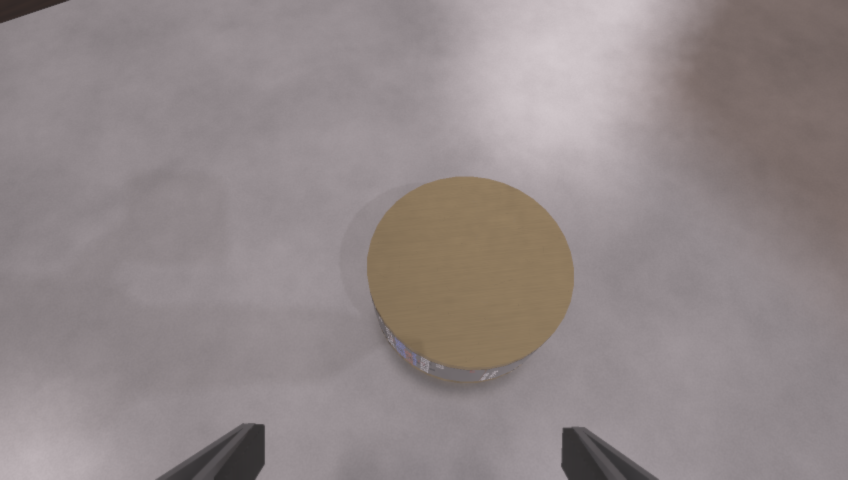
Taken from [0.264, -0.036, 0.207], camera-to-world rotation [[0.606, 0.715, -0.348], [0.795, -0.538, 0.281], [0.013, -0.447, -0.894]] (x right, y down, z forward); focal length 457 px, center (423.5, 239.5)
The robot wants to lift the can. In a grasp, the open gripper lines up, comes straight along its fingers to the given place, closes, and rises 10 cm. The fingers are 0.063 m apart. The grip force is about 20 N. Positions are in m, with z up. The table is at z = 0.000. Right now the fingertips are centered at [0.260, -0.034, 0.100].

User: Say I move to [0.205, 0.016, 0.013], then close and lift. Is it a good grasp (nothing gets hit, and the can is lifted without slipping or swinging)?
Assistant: No.

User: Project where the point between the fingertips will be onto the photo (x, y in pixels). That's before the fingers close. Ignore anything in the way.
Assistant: [429, 274]

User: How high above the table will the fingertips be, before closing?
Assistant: 0.013 m

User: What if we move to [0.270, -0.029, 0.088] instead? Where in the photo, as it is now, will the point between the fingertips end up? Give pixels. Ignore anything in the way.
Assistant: [459, 468]

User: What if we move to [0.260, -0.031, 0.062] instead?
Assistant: [424, 442]

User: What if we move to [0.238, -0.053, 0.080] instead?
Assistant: [305, 420]

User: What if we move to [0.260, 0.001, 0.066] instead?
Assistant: [508, 372]

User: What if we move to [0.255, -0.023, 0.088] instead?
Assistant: [436, 397]

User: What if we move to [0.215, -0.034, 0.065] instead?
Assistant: [329, 325]
